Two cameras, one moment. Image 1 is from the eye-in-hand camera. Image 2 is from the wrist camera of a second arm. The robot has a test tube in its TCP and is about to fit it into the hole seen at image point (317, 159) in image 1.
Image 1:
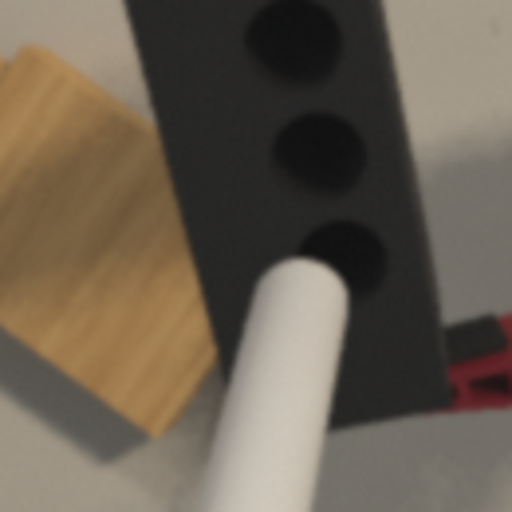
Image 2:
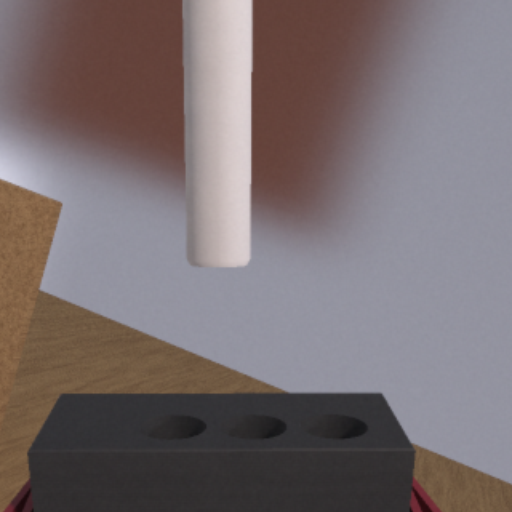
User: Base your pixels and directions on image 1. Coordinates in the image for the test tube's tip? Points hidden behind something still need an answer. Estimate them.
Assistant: (301, 299)
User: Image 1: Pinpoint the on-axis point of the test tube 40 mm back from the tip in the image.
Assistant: (260, 477)
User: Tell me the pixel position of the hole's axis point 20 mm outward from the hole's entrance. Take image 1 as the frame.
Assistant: (317, 220)
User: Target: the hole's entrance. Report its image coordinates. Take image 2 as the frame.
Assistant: (253, 426)
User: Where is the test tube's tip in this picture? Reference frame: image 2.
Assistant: (218, 265)
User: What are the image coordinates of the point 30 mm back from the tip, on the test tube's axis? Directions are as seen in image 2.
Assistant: (217, 64)
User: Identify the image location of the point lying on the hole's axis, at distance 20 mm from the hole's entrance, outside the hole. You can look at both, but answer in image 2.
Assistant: (254, 313)
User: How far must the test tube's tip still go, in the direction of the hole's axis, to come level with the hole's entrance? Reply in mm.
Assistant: 27 mm
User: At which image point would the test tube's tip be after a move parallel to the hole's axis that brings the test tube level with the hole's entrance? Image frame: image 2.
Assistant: (219, 420)
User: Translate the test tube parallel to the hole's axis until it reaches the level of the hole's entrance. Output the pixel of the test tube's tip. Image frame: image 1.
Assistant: (303, 209)
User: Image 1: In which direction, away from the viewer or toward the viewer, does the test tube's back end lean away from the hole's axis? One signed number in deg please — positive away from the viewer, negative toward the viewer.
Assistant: 1
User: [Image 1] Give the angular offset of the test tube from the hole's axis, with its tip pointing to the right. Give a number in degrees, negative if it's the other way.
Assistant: 5
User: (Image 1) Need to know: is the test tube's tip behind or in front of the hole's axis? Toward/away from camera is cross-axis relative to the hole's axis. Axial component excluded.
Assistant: Behind
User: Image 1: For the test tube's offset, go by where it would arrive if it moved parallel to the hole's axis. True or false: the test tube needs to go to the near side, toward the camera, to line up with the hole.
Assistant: True
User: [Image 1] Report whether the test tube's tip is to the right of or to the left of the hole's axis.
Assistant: Left
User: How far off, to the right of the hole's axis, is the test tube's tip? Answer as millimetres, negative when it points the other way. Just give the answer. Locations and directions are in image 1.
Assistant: -2
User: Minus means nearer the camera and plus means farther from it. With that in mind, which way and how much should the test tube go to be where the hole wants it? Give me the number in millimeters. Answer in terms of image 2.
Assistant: -3 mm
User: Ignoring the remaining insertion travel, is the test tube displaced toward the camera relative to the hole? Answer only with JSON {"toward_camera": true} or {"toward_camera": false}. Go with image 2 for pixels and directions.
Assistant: {"toward_camera": false}
